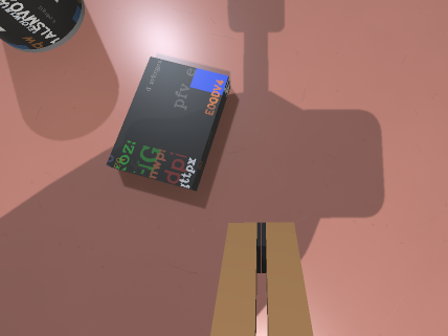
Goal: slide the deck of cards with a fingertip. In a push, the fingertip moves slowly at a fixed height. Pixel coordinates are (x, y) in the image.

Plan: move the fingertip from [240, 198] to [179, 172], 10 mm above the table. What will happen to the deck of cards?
It slides, and turns clockwise by about 25° (seen from above).
